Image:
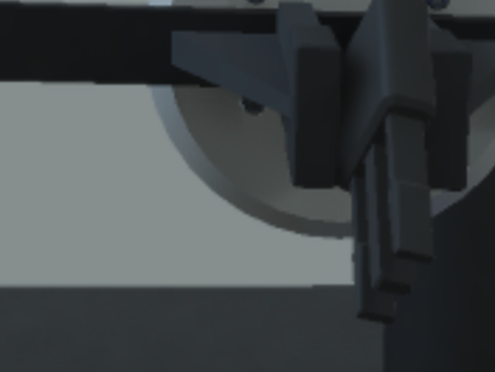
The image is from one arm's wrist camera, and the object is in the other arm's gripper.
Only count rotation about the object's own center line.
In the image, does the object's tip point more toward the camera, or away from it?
Toward

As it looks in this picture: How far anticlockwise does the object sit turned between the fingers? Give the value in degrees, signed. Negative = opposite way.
-17

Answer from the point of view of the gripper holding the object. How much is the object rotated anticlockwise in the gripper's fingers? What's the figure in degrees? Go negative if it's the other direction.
17

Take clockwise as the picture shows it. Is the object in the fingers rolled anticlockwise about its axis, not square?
No
